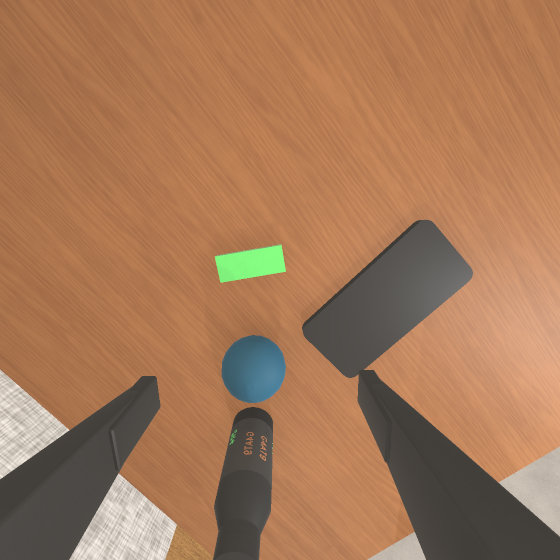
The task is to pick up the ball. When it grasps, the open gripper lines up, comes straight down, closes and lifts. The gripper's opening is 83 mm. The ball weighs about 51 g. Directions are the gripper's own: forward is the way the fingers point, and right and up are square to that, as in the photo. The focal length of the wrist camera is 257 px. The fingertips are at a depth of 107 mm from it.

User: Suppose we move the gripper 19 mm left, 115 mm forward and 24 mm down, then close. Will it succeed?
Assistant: No

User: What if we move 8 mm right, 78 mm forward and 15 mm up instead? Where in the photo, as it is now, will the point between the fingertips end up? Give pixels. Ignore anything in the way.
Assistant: (277, 301)

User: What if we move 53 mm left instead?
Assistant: (132, 392)
